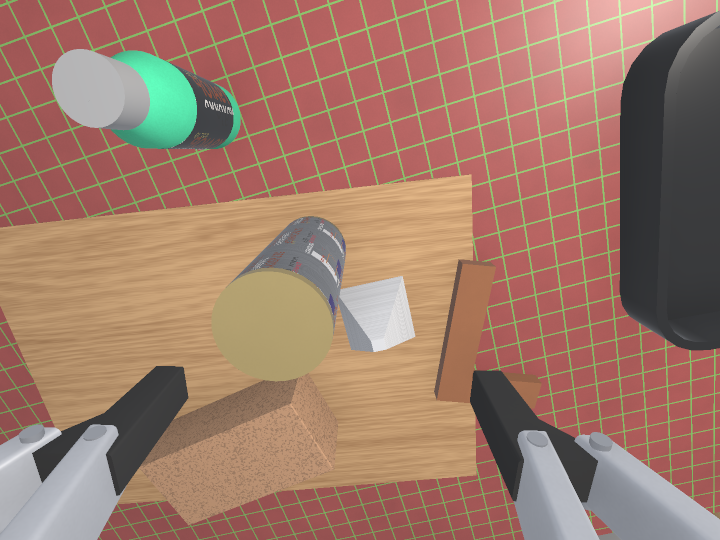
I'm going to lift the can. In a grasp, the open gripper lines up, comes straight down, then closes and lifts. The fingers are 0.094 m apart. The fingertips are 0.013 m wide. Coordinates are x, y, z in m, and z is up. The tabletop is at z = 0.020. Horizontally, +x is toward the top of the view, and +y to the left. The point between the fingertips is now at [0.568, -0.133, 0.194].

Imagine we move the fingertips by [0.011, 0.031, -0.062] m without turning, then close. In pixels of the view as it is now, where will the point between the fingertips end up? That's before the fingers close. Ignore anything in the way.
[274, 286]

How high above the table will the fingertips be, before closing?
0.112 m

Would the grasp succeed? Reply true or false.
true

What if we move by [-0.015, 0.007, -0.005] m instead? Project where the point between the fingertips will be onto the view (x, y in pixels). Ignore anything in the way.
[312, 412]

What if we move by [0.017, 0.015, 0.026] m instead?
[256, 388]

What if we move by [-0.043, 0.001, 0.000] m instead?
[330, 485]

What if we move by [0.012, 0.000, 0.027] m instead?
[318, 410]

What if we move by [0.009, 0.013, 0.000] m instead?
[287, 360]

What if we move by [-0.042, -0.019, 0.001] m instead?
[384, 485]

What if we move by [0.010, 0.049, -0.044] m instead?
[224, 302]

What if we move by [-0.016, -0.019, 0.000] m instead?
[386, 424]
